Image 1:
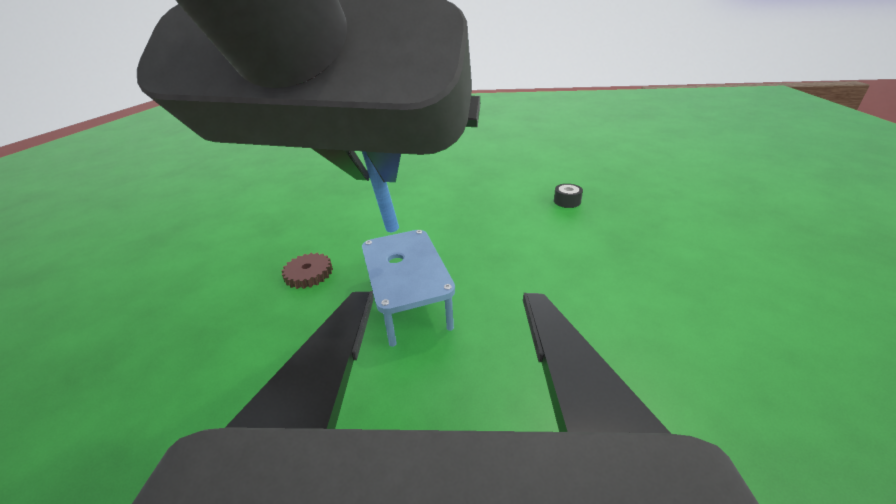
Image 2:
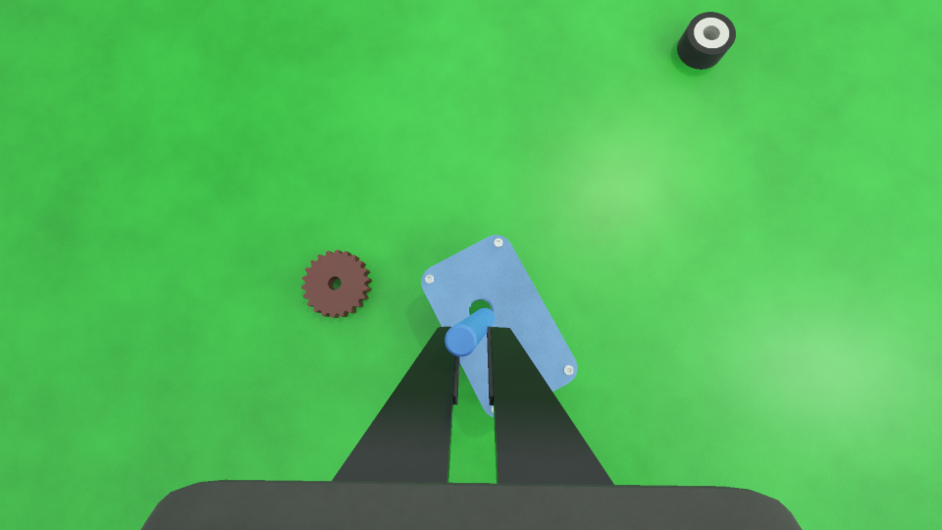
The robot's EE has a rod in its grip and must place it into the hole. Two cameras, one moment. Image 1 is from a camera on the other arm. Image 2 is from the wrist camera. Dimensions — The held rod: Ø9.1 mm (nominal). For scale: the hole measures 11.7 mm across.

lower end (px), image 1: (392, 228)
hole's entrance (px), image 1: (395, 257)
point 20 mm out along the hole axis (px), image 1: (391, 234)
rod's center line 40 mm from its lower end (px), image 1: (377, 177)
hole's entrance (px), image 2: (480, 310)
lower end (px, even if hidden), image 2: (484, 318)
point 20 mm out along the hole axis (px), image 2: (478, 308)
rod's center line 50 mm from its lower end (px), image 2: (470, 331)
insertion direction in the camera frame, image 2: [0.05, 0.16, 0.99]
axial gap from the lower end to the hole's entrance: 27.6 mm
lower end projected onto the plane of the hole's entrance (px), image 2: (486, 320)
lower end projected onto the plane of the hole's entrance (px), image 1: (397, 261)
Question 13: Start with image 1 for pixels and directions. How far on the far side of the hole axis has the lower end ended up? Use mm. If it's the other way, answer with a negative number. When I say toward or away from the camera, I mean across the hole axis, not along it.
-5.7
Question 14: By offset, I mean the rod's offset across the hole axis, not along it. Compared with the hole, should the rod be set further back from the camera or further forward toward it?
Further back
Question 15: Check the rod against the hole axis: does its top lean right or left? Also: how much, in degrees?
left, 6°
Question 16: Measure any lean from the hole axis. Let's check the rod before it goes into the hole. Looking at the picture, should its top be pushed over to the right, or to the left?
Right
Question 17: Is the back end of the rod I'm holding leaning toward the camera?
Yes.
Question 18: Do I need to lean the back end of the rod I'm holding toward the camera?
No.
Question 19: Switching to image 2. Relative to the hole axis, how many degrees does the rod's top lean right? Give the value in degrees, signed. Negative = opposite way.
-4
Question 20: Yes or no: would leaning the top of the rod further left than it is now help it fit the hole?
no
